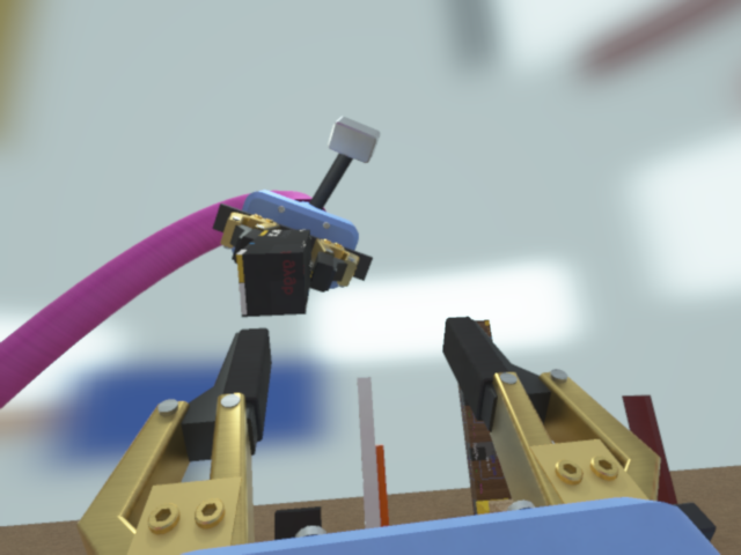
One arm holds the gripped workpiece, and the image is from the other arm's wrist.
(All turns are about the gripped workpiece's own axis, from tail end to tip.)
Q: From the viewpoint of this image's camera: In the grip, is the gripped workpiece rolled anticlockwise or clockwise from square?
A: Anticlockwise
